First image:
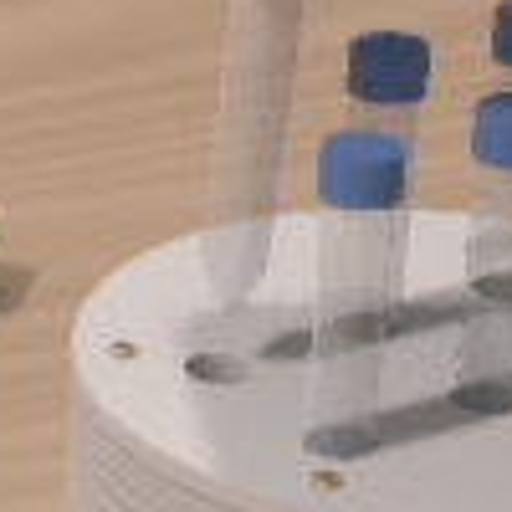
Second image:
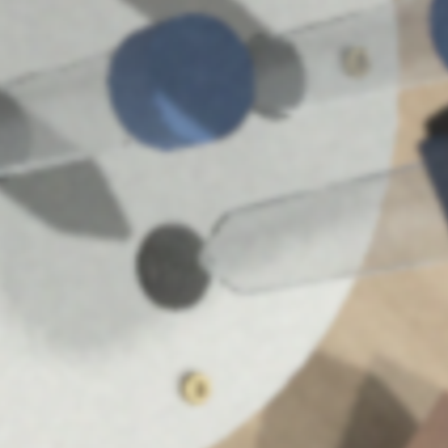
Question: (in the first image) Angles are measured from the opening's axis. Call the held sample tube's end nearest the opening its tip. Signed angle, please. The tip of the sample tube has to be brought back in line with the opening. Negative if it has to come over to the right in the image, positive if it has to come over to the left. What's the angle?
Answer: -3°
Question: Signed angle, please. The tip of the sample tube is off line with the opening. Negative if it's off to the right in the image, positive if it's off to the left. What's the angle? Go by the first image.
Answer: 3°
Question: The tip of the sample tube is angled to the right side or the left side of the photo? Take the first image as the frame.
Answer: It is angled to the left side.
